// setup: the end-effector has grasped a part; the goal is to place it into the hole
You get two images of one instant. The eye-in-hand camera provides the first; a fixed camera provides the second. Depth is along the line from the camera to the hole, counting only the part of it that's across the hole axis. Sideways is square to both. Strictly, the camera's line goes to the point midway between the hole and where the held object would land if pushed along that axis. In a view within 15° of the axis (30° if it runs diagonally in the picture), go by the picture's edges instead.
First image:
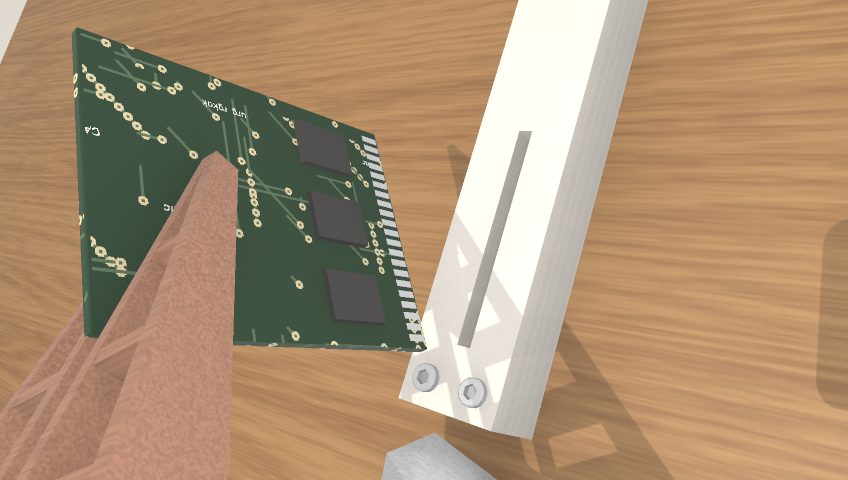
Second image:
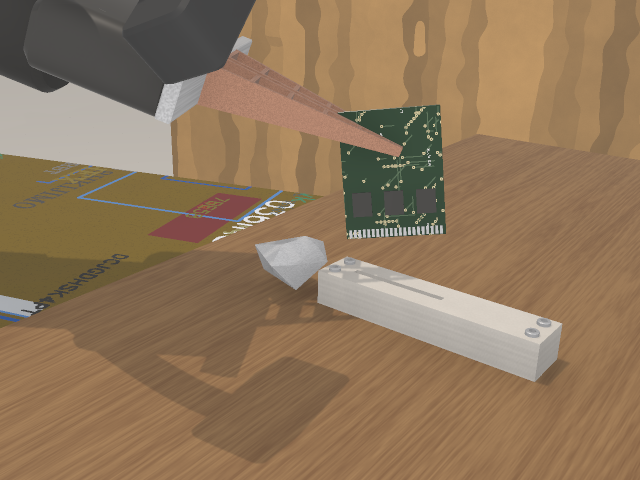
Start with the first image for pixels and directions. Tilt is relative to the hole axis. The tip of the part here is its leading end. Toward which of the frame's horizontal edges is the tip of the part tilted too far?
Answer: Toward the top edge
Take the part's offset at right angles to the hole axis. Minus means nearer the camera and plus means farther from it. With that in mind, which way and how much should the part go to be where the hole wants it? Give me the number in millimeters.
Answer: -6 mm
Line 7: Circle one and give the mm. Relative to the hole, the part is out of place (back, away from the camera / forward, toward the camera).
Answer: Back, away from the camera, 6 mm
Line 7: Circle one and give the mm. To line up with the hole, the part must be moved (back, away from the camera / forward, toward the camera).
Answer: Forward, toward the camera, 6 mm
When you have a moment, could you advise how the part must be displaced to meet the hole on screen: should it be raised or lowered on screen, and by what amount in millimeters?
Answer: Raised, 10 mm
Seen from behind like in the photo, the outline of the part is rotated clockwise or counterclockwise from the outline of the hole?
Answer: counterclockwise
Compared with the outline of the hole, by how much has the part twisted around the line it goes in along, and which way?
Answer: Anticlockwise, 32°.
